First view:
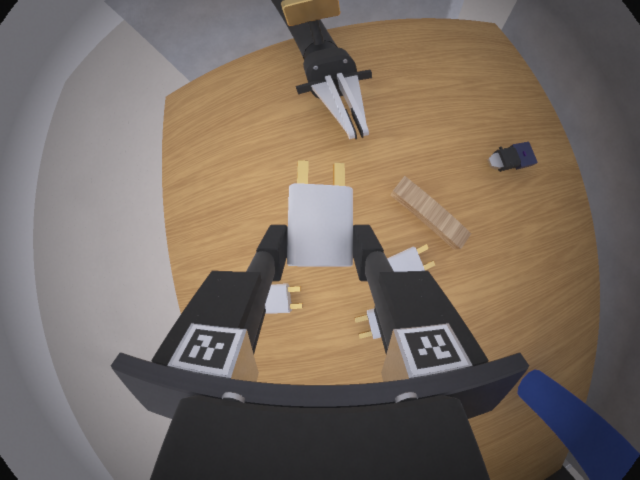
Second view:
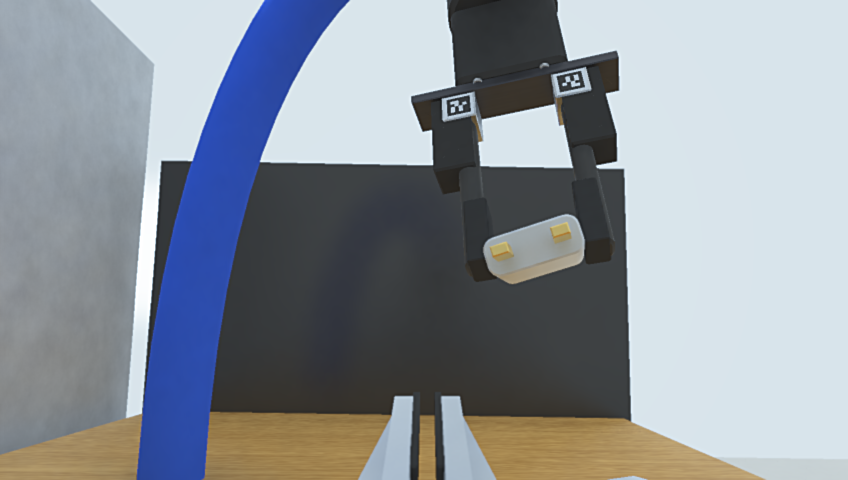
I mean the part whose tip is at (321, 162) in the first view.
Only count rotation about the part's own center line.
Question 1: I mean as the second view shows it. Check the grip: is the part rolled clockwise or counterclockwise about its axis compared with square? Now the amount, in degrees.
8.2° counterclockwise
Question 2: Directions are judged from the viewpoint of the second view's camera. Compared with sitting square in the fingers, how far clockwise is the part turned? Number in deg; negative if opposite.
-8.2
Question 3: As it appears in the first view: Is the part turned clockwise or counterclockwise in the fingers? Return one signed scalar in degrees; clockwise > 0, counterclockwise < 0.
+8.2
